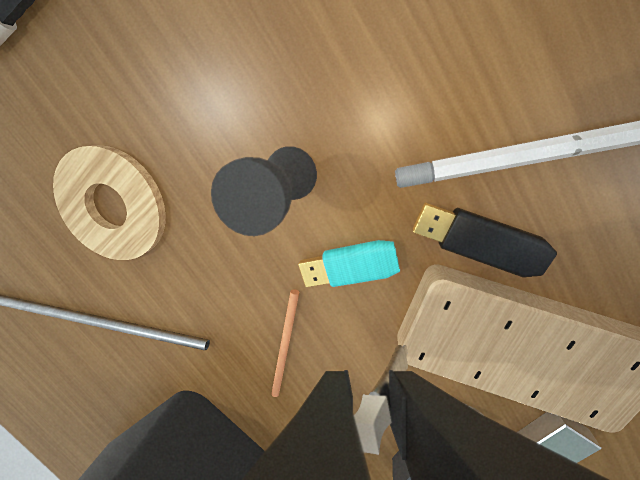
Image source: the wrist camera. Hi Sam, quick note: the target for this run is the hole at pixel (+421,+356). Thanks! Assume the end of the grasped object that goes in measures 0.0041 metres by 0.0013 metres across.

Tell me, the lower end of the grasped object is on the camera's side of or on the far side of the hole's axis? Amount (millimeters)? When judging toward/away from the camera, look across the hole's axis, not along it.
7.6 mm to the camera's side
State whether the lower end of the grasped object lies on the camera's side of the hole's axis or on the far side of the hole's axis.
Camera's side
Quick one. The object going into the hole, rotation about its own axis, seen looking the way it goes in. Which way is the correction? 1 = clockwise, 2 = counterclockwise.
1
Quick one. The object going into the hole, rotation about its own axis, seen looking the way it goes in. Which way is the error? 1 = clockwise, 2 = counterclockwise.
2
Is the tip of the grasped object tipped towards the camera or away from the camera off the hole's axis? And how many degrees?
16° away
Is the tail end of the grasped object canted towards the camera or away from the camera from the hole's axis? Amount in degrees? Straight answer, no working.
16° towards
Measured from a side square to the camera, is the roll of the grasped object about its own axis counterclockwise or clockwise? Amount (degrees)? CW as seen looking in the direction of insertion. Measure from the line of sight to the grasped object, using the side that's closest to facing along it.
Unclear from this view: somewhere between 20° counterclockwise and 50° counterclockwise. A closer look or another angle would help.
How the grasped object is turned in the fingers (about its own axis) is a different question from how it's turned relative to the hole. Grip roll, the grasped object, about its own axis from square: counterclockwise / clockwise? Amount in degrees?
Hard to tell from this view: somewhere between 6° counterclockwise and 36° counterclockwise. I'd look again from closer, or from another side.
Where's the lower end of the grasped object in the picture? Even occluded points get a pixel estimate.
(405, 349)
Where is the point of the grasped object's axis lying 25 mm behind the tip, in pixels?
(390, 380)
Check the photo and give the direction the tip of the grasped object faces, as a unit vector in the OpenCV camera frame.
[0.44, -0.10, 0.89]
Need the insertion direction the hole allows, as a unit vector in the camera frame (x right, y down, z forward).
[0.18, -0.34, 0.92]
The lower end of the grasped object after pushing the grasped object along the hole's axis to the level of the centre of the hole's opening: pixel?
(405, 342)
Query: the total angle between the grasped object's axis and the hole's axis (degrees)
21
